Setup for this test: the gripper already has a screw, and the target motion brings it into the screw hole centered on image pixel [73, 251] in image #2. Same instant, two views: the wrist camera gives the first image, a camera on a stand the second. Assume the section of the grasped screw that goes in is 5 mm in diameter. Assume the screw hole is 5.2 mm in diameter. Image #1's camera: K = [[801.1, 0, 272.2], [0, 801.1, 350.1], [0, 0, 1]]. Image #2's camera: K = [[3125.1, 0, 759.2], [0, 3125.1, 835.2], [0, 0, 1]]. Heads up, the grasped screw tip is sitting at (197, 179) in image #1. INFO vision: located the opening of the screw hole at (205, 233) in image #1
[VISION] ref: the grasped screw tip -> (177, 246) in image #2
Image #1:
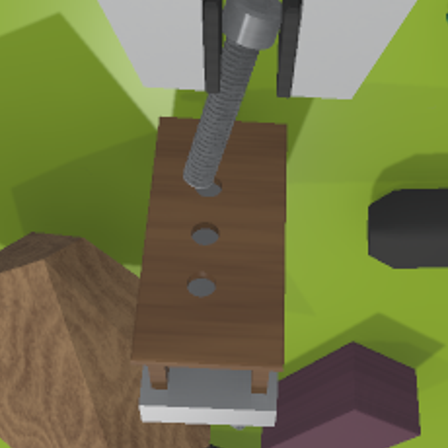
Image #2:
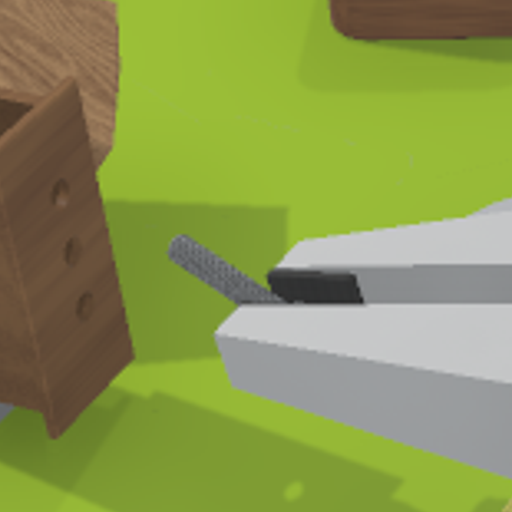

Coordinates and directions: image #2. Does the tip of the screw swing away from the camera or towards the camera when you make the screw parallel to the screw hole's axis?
Towards
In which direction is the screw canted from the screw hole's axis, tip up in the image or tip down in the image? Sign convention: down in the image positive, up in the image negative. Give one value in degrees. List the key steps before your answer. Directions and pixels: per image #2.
Tip at (177, 246)
10 mm back along its center line: (221, 275)
If it were straight, that would be at (230, 258)
The difference has a component of 19.2 px down in the image
At about 6.16 px/mm, that's 19.2 / 6.16 = 3.1 mm
Its back end leans asin(3.1 / 10) = 18° that way, so its tip points up in the image
So: -18
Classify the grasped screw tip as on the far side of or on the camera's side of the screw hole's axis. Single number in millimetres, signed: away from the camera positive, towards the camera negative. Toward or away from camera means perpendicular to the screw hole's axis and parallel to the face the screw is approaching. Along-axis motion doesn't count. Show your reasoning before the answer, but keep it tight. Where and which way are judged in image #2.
Image #2: tip at (177, 246), screw hole at (73, 251)
Image #1: tip at (197, 179), screw hole at (205, 233)
Let g be the gap along the axis, d the offset away from image #2's camera, and s the offset downward in image #2
s ≈ -4.6 mm
In image #2 it looks 16.3 mm out along the axis: 0.85 g + 0.53 d = 16.3
In image #1 it looks -1.1 mm across the axis (right is positive): -0.74 d + 0.68 s = -1.1
Solving: g = 20.9 mm, d = -2.7 mm
So: -2.7
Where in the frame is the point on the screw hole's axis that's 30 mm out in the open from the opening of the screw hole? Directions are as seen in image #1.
(203, 111)
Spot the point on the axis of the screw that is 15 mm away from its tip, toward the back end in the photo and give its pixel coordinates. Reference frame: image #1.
(224, 99)
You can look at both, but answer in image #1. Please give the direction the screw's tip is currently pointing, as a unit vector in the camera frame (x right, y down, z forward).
[-0.33, 0.61, 0.72]
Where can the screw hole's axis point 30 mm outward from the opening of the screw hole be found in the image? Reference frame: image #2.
(228, 286)
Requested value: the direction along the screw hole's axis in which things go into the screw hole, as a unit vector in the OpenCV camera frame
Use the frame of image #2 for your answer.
[-0.92, -0.25, 0.30]
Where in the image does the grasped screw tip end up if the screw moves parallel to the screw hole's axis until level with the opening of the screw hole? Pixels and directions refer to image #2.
(69, 222)
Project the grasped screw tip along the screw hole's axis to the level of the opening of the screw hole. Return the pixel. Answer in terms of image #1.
(199, 256)
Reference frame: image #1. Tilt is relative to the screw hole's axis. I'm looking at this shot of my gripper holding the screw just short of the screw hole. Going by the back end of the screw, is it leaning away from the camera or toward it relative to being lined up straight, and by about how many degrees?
Away from the camera, 10°
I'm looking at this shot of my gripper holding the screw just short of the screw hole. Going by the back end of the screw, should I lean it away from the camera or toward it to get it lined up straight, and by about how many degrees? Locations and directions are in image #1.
Toward the camera, 10°
